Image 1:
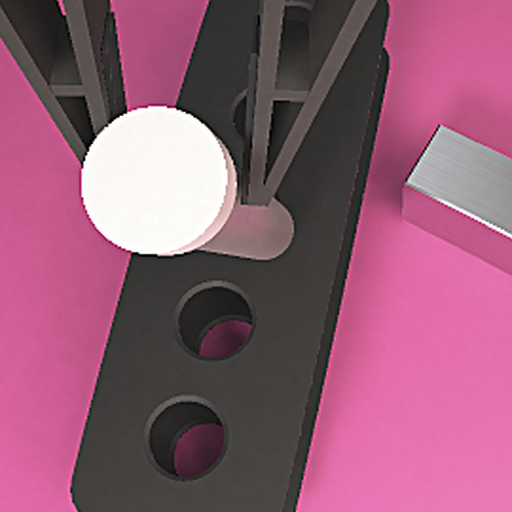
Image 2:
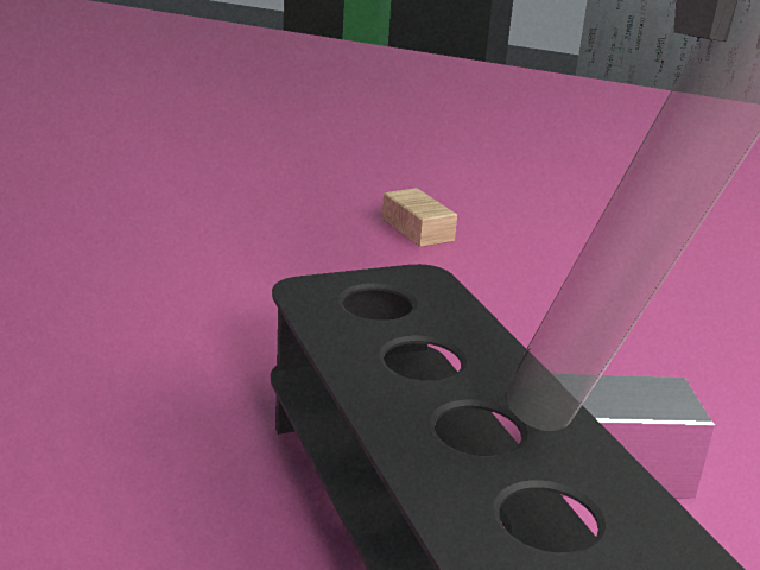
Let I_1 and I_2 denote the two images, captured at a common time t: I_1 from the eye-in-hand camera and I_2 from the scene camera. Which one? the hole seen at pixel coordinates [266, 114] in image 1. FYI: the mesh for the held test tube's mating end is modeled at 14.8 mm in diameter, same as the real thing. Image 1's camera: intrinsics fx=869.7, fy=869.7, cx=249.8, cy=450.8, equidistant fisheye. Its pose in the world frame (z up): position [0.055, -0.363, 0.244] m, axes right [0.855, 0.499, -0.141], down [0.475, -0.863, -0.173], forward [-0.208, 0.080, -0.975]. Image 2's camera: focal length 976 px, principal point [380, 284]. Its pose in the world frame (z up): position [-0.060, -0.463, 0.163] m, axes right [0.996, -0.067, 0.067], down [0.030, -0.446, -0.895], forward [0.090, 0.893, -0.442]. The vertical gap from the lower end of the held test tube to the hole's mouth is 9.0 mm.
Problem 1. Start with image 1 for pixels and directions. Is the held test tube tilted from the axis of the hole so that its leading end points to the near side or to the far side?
far side

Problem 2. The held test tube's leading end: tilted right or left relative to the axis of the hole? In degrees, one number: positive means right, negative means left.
5

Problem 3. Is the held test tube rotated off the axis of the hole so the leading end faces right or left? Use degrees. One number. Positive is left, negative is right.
-5

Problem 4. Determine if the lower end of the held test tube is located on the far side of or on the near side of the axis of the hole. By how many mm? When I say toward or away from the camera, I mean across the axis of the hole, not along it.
37.2 mm to the near side

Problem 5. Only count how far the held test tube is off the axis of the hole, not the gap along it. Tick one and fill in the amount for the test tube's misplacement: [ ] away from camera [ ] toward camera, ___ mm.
Toward camera, 37.2 mm
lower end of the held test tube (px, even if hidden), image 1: [263, 229]
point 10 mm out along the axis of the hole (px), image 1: [262, 94]
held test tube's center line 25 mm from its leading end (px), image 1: [248, 222]
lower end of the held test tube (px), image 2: [537, 404]
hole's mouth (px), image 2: [422, 357]
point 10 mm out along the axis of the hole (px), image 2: [426, 319]
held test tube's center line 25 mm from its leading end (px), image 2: [587, 322]
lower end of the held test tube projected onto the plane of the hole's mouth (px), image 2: [531, 440]
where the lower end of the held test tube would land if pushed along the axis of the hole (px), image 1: [267, 244]
